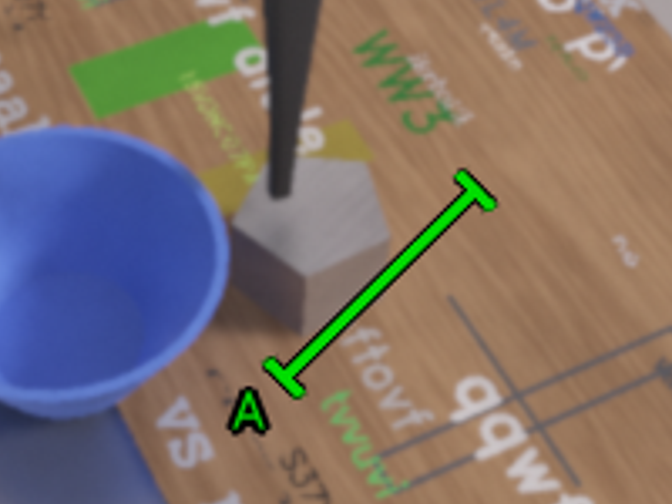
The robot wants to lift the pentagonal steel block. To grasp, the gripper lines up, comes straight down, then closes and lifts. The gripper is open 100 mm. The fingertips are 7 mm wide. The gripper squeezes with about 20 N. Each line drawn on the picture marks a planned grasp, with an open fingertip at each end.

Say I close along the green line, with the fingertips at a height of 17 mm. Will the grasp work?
No.
